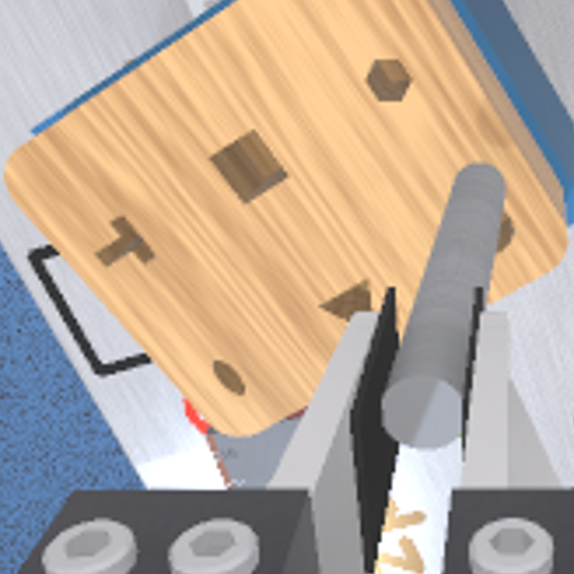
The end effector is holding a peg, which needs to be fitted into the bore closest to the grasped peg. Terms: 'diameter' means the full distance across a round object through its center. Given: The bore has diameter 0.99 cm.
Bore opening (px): [487, 230]
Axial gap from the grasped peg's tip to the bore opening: 6.4 mm
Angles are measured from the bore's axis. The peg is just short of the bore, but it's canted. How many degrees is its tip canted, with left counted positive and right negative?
-2°
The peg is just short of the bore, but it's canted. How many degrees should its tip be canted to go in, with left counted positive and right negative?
+2°
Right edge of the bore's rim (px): [513, 233]
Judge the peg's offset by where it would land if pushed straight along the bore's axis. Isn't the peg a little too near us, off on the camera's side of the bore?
Yes
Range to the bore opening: 18.2 cm
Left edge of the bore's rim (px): [460, 226]
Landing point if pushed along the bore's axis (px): [481, 176]
